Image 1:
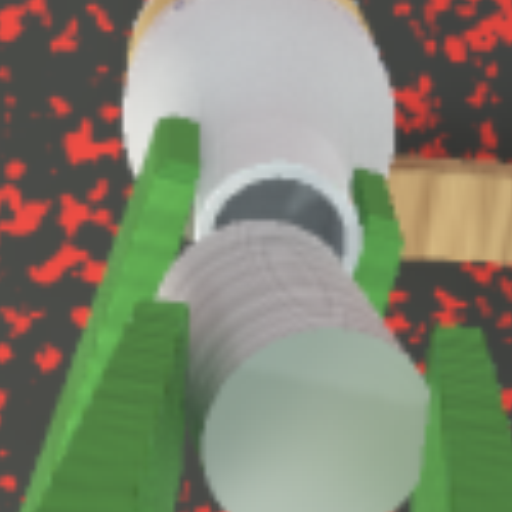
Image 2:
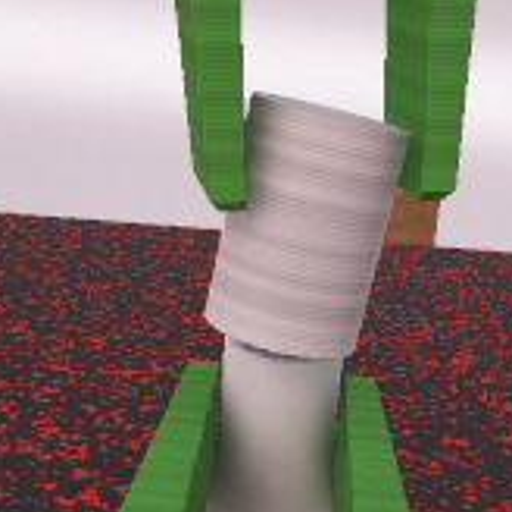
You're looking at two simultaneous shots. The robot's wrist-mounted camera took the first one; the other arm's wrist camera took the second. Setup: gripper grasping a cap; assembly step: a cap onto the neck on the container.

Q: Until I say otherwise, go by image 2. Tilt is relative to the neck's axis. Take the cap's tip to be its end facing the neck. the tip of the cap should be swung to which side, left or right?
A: right
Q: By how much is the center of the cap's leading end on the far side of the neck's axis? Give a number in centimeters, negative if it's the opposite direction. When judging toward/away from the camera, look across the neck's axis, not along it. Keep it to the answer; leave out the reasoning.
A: -0.69
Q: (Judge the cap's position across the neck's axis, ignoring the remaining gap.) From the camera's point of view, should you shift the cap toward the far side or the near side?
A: The far side
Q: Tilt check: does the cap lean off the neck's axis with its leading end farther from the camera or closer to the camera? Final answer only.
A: closer
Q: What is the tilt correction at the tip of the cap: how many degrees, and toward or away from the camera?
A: 3° away from the camera
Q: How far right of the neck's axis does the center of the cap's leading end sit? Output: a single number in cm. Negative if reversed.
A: -0.07
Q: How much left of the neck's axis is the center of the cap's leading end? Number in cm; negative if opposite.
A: 0.07
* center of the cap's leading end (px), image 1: (254, 316)
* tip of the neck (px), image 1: (278, 242)
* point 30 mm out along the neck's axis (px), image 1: (297, 365)
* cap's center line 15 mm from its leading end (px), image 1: (286, 375)
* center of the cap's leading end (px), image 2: (280, 332)
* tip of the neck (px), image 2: (284, 340)
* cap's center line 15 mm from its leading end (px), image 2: (306, 221)
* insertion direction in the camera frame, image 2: [-0.11, 0.92, 0.38]
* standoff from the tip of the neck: 0.35 cm
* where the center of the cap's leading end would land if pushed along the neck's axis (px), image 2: (278, 357)
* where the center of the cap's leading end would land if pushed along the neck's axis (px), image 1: (253, 303)
